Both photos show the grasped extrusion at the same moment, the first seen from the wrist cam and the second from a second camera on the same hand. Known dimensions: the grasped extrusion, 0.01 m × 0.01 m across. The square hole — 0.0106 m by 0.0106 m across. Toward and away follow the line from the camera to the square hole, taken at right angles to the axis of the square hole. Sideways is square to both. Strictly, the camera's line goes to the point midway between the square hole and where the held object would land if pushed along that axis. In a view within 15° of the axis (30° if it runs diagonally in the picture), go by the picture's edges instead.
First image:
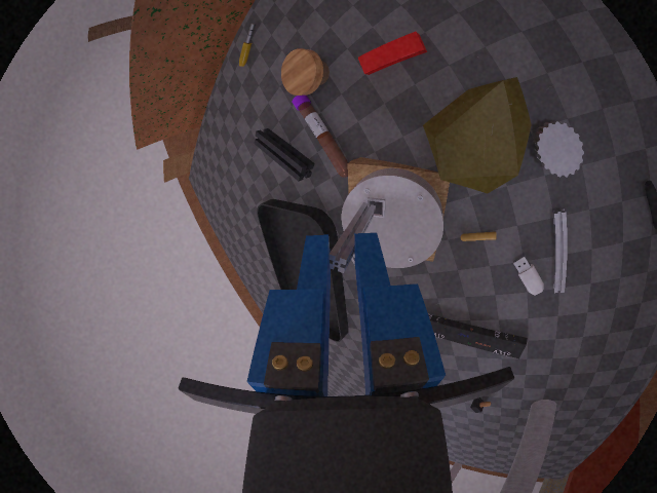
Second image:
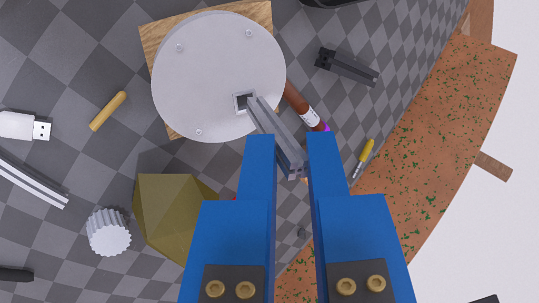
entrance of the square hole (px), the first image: [375, 208]
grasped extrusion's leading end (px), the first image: [368, 209]
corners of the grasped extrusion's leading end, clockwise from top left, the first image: [363, 202], [375, 205], [373, 216], [361, 213]
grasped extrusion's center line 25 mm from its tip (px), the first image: [359, 224]
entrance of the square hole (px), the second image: [245, 102]
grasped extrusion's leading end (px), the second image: [254, 103]
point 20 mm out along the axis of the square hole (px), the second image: [254, 116]
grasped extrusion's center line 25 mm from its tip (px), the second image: [266, 122]
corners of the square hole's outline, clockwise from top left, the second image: [236, 97], [252, 93], [254, 107], [239, 111]
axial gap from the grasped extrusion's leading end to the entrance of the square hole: 4.1 mm
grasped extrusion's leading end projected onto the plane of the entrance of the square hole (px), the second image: [252, 101]
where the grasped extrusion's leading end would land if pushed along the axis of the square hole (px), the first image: [369, 207]
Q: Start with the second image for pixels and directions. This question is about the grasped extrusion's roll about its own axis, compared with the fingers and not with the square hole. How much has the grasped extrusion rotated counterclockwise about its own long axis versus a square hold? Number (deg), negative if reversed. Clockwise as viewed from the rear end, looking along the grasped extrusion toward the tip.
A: -10
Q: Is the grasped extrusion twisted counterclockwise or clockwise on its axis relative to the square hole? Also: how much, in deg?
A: 10° clockwise
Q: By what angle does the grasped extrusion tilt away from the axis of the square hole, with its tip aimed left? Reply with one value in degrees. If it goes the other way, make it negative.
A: 0
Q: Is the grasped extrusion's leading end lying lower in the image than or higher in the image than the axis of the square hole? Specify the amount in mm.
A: 0.2 mm higher
